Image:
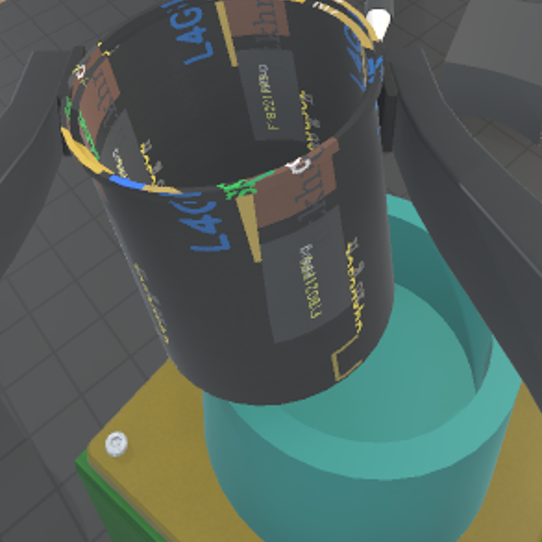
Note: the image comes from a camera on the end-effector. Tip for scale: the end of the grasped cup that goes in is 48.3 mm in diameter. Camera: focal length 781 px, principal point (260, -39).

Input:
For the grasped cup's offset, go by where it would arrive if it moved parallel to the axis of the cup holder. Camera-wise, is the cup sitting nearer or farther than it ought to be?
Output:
nearer

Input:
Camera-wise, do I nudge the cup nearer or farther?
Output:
farther

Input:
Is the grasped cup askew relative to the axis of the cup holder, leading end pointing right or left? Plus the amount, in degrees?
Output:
11° right

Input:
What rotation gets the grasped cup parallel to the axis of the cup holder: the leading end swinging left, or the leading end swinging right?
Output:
Left

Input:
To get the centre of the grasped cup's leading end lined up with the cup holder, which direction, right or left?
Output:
Right

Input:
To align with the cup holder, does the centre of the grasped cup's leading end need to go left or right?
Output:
Right

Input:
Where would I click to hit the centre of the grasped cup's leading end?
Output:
(273, 286)

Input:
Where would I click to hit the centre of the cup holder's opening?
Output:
(359, 308)

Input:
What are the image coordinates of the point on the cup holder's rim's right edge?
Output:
(491, 325)

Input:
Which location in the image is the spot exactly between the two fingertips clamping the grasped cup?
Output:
(229, 72)

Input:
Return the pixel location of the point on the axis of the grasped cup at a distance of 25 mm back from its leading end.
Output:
(252, 199)

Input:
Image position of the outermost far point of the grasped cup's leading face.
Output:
(285, 194)

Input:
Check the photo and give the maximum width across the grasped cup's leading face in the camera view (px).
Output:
242

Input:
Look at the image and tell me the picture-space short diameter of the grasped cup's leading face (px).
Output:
205

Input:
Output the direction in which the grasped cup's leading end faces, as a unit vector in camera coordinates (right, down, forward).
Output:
[0.17, 0.85, 0.49]

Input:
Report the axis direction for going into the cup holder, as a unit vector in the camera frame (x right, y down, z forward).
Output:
[-0.02, 0.86, 0.50]

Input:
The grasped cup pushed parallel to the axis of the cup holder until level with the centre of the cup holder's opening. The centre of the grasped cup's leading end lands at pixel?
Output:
(272, 310)

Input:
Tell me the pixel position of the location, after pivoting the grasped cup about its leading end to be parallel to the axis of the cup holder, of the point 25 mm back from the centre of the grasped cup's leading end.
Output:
(277, 198)

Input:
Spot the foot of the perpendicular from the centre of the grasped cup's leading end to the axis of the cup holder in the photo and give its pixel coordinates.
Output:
(362, 285)
